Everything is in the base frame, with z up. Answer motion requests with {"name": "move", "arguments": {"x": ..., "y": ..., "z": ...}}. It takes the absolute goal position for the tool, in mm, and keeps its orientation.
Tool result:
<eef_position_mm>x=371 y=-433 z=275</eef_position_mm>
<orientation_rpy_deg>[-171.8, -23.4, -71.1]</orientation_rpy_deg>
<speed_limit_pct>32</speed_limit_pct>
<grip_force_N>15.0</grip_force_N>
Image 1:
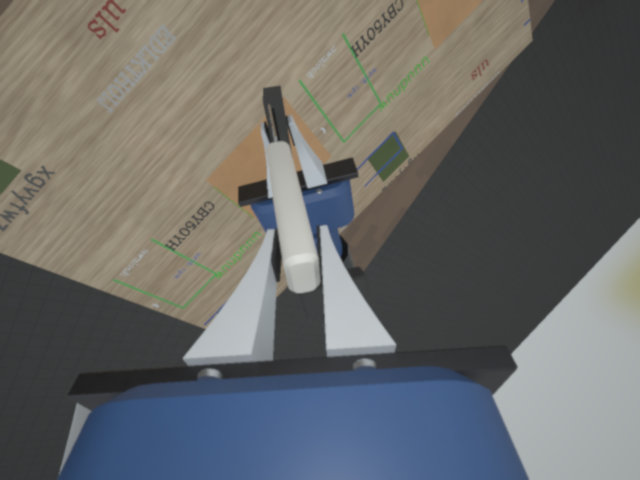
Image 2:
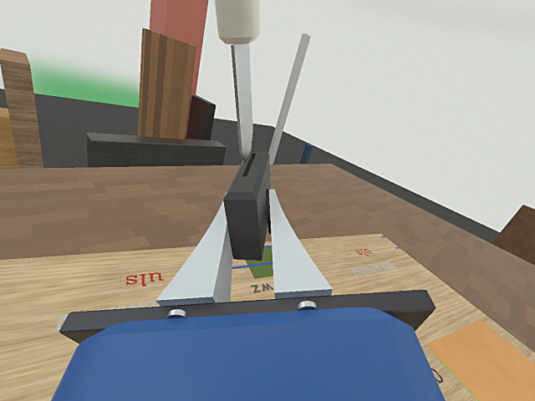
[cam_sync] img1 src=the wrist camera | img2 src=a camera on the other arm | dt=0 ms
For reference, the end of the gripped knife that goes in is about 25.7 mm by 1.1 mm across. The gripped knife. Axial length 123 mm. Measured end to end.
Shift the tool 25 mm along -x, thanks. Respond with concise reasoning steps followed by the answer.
Now at x=371 y=-433 z=275
Move by x=-25 y=0 z=0
x: 371 - 25 = 346
y: -433 + 0 = -433
z: 275 + 0 = 275
=> {"name": "move", "arguments": {"x": 346, "y": -433, "z": 275}}
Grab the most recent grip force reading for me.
15.0 N
